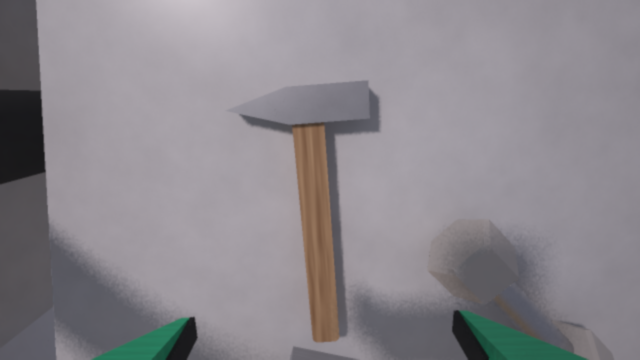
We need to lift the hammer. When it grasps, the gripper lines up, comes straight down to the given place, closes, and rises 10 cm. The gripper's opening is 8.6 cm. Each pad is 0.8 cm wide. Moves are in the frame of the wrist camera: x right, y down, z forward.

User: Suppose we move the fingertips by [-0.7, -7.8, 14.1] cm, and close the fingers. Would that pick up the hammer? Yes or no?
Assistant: Yes
